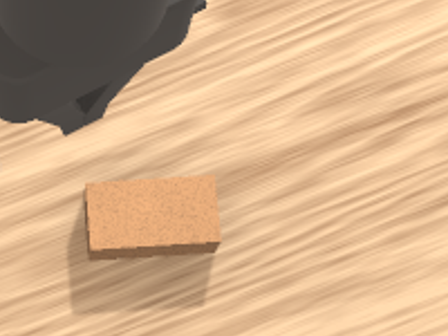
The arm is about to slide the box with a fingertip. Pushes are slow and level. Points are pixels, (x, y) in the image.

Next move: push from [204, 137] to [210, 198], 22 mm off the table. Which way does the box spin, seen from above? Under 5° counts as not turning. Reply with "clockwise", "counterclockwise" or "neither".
clockwise
